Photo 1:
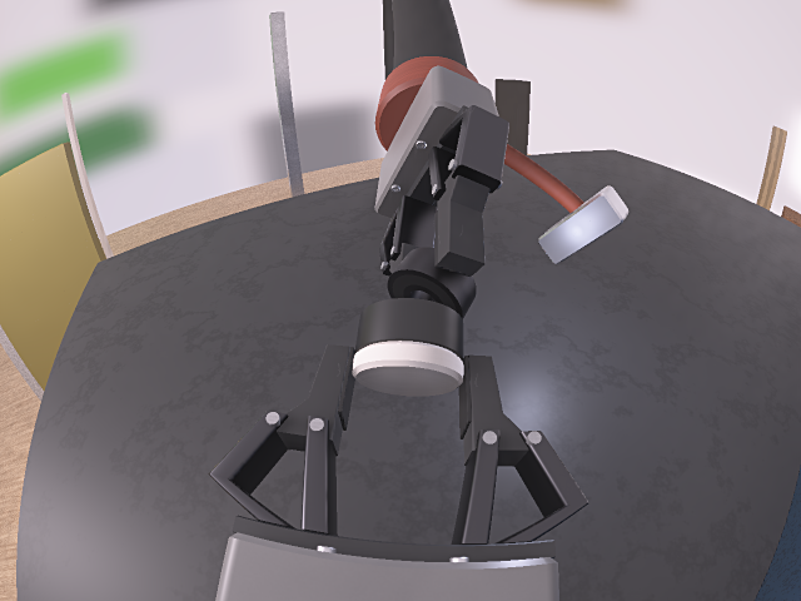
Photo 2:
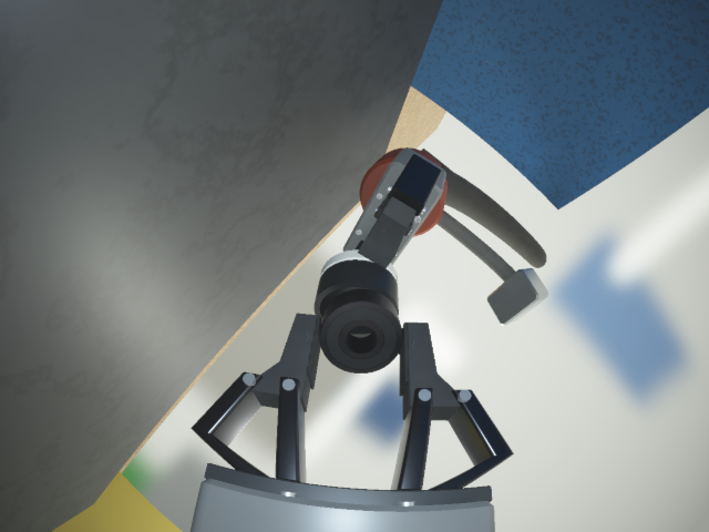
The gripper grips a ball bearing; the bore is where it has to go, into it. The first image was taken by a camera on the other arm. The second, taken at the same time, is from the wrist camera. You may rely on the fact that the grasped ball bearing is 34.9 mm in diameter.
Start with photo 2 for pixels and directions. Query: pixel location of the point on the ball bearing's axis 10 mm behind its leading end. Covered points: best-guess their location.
(361, 335)
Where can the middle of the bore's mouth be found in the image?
(356, 312)
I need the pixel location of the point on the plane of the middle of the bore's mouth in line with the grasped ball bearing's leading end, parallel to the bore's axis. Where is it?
(362, 308)
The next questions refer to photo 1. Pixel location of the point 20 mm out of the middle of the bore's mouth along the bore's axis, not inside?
(414, 282)
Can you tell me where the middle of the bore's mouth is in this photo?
(411, 324)
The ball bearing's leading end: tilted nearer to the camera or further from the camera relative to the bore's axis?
Nearer
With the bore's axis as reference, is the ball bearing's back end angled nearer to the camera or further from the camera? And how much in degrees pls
Further, 8°
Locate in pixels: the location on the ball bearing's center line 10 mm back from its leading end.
(434, 286)
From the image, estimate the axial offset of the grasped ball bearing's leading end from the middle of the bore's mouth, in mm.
9.8 mm
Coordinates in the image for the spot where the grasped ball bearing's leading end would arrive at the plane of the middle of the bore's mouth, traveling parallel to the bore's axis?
(422, 323)
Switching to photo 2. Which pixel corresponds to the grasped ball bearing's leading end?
(360, 324)
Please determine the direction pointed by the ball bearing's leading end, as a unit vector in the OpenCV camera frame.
[-0.01, -0.27, 0.96]
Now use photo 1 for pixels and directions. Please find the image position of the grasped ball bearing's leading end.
(423, 302)
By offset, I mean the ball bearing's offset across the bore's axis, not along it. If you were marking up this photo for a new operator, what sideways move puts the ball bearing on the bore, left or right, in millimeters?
Left, 4.4 mm
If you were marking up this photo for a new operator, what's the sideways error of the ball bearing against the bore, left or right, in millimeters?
Right, 4.4 mm
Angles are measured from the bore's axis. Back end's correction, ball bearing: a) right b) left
b
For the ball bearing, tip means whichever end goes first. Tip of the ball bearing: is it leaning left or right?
Left.
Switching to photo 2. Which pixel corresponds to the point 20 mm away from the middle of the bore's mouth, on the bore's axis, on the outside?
(352, 347)
